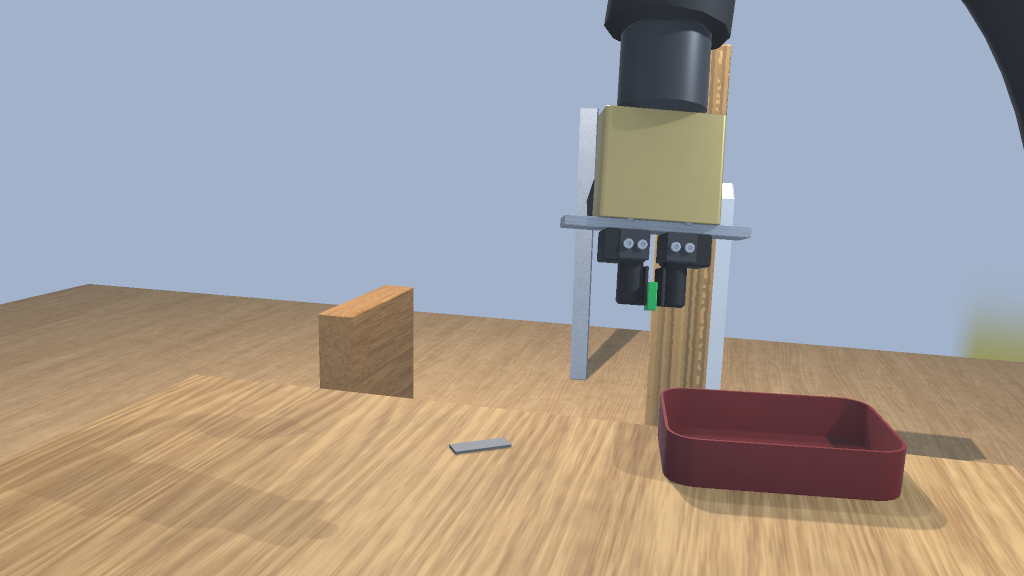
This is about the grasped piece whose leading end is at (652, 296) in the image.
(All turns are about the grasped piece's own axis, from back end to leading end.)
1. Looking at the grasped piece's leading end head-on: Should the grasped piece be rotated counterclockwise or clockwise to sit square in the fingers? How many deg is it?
1.0° clockwise
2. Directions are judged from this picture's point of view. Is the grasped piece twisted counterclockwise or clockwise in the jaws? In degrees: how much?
1.0° counterclockwise
